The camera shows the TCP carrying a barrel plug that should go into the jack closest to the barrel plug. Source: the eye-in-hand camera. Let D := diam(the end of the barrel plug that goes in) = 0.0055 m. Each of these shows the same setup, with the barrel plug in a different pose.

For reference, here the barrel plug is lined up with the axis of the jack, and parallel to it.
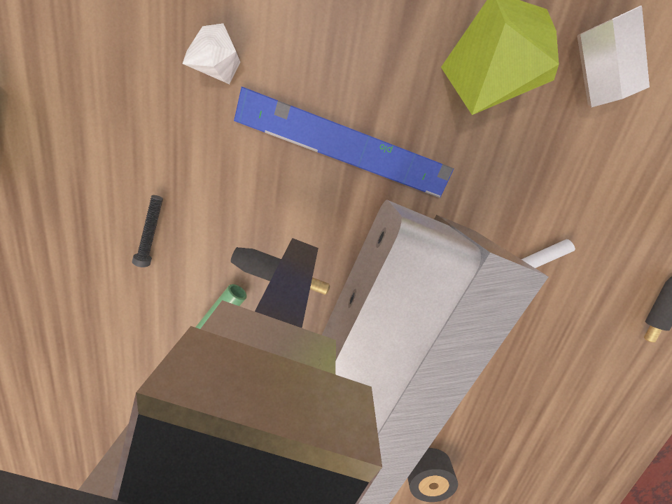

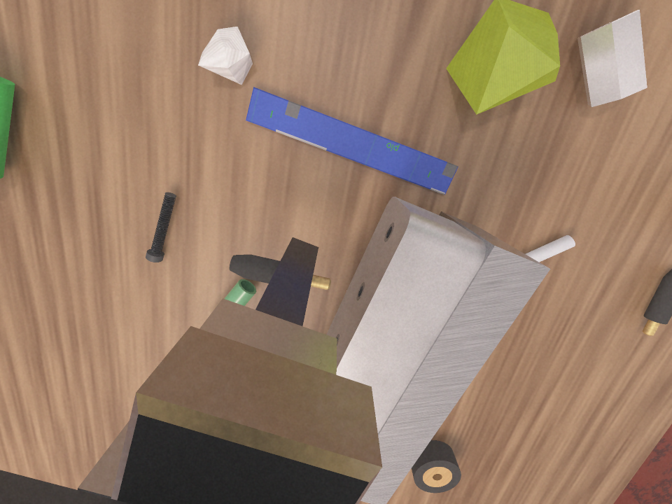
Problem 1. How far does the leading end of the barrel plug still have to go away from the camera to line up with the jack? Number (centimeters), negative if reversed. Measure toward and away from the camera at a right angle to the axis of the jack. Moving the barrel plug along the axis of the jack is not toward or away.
+0.6

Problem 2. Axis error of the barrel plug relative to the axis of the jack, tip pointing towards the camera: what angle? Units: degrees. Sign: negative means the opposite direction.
+3

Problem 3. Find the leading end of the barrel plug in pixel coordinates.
x=330, y=284

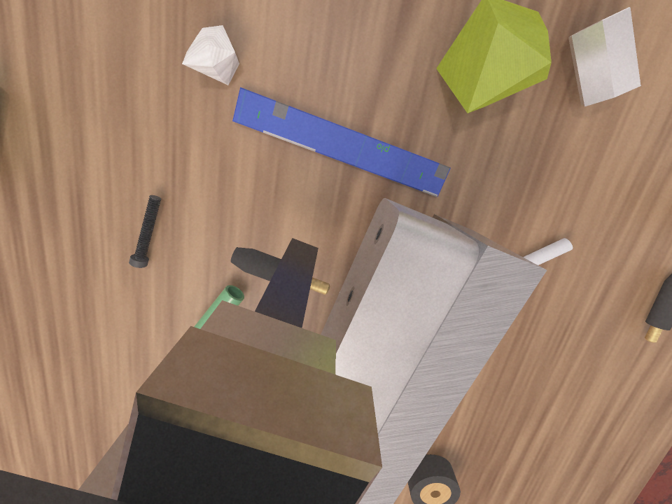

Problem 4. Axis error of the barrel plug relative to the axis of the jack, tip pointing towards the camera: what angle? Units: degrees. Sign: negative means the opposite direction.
-1

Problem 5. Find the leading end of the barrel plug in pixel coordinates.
x=328, y=289

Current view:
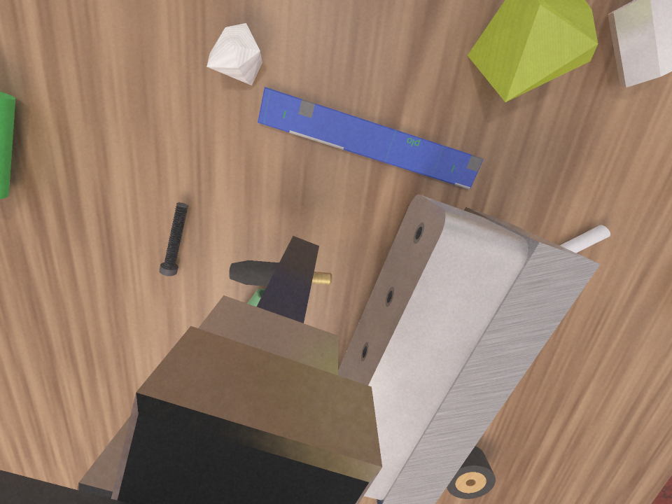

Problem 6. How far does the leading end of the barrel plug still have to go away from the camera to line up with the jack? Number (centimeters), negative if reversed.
-0.4

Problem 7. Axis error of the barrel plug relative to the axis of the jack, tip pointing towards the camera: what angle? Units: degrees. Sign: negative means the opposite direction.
+3

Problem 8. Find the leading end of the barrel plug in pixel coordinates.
x=331, y=278

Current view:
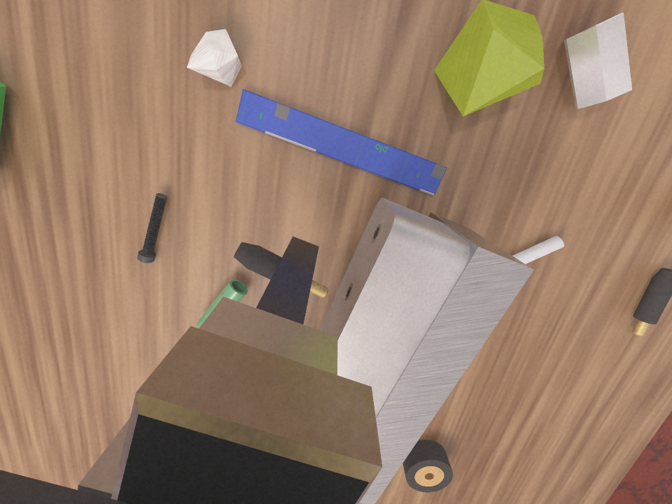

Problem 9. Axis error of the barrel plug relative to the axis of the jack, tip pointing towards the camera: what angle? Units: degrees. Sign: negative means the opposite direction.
-15

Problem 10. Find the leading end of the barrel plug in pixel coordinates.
x=326, y=293

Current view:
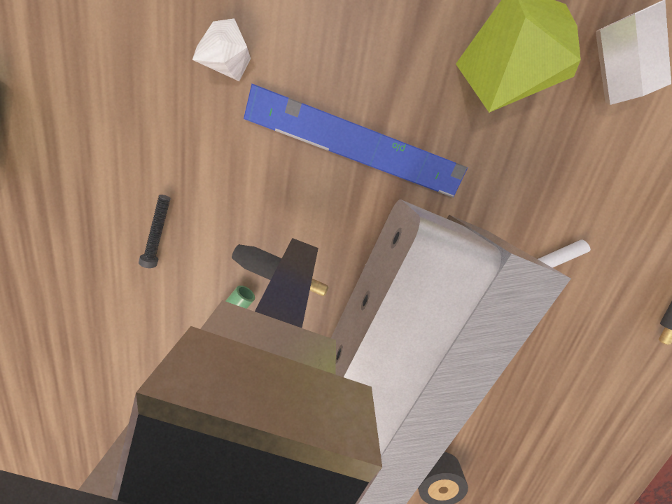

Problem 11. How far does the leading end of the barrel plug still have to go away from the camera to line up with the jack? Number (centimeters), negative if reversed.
-0.2

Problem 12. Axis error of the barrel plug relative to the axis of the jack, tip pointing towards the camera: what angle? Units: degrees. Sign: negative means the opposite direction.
+6

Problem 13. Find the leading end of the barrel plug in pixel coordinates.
x=326, y=291

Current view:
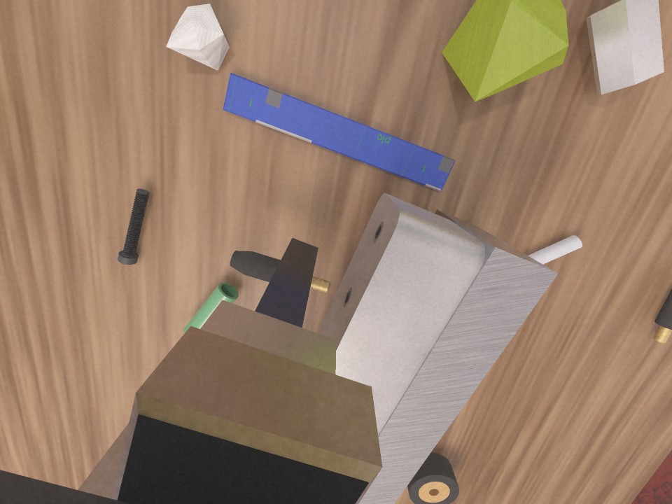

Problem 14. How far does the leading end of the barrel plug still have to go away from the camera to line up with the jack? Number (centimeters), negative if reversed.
-0.7

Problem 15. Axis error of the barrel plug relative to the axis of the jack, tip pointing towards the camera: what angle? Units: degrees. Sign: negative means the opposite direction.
+2

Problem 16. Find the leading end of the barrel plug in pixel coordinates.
x=329, y=287

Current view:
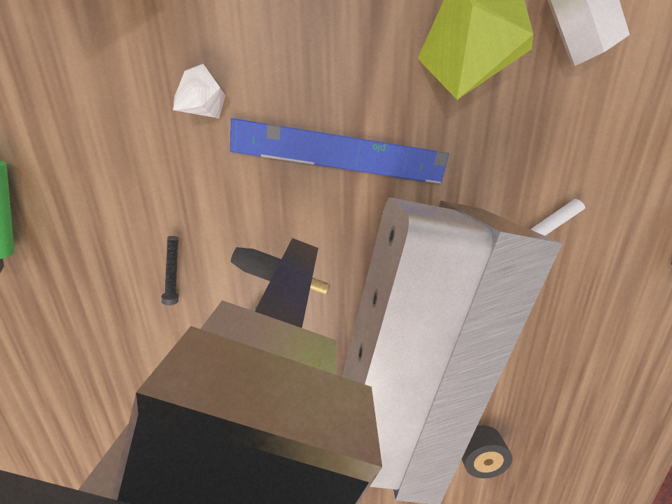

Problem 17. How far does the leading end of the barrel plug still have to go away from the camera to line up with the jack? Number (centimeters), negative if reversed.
+0.4

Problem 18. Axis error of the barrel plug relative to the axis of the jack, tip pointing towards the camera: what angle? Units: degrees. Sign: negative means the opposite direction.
-3

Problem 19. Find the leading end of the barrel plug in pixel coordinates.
x=328, y=289
